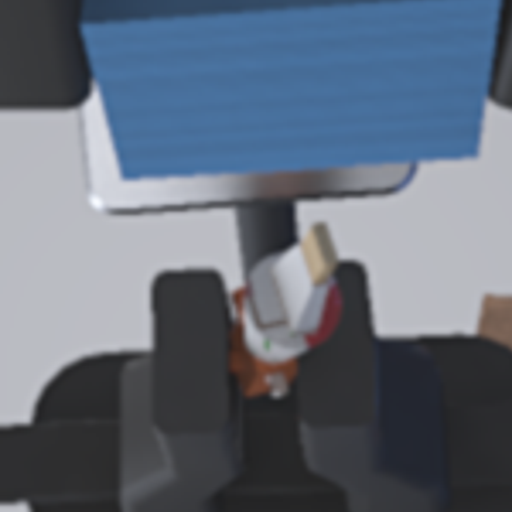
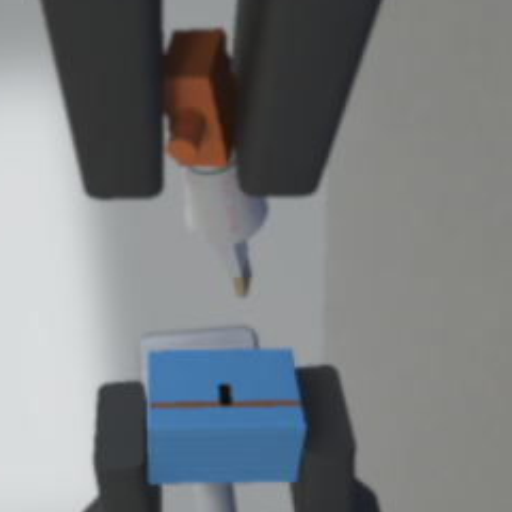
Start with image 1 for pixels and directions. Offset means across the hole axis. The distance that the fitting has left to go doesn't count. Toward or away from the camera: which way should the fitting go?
Away from the camera

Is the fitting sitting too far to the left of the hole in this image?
No

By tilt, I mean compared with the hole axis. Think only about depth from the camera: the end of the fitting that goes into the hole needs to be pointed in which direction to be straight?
Away from the camera

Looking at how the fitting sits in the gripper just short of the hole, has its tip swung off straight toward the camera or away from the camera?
Its tip has swung 14.1° toward the camera.

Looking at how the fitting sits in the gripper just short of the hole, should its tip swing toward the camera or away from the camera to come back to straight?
Its tip should swing 14.1° away from the camera.

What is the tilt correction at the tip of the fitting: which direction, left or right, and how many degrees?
Left, 12.9°
